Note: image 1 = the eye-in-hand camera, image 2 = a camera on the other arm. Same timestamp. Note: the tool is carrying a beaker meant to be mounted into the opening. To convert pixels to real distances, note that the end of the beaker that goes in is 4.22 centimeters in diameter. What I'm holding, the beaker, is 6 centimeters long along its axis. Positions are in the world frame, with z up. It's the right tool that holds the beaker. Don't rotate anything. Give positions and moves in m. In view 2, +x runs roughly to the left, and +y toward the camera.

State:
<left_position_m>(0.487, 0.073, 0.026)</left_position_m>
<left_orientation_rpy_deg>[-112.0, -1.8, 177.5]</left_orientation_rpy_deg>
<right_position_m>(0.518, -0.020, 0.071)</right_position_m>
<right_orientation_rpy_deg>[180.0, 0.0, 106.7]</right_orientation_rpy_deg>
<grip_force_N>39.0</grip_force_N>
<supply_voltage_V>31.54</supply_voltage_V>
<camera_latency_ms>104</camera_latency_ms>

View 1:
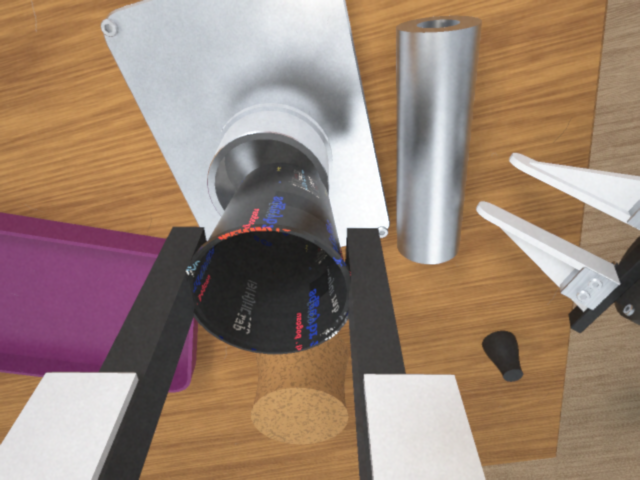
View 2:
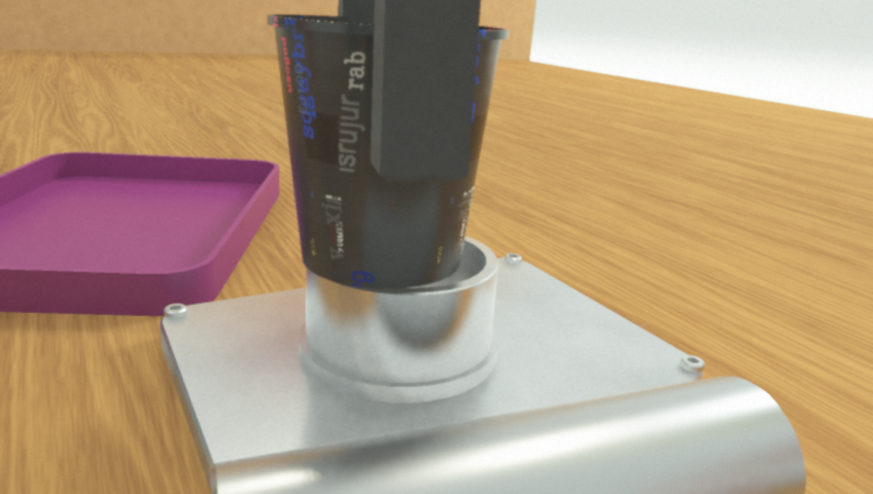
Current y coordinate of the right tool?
-0.020 m
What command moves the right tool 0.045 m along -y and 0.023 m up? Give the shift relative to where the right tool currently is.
(0.000, -0.045, 0.023)
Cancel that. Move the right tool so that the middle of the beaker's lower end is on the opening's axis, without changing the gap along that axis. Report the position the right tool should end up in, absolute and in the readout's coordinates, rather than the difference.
(0.513, -0.028, 0.071)
